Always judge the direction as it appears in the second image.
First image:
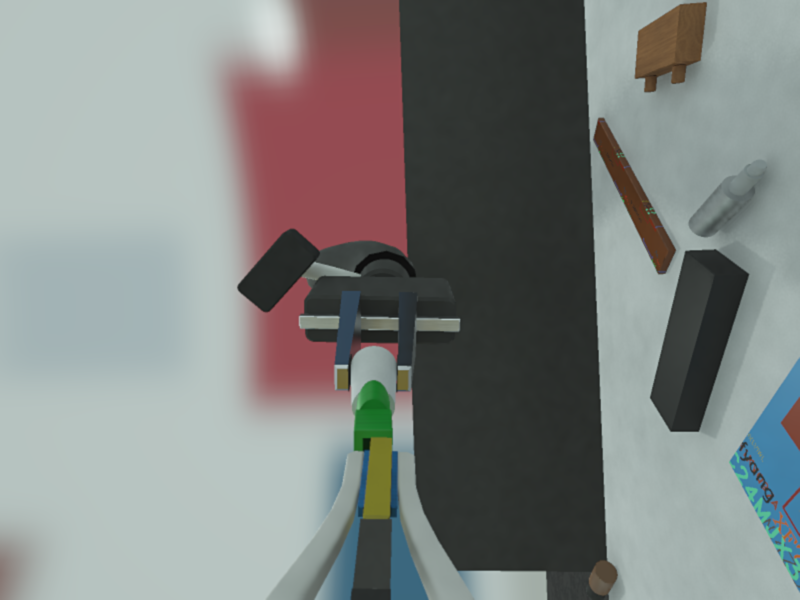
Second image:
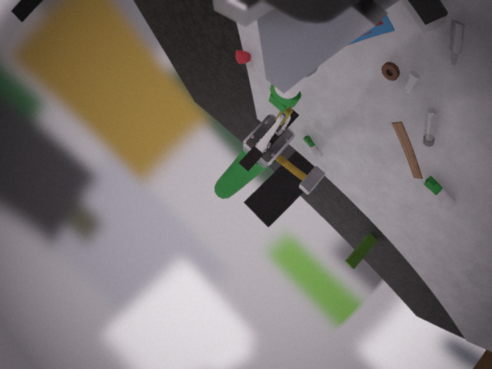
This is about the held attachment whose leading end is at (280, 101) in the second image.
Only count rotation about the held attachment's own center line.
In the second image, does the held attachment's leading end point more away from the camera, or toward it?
away
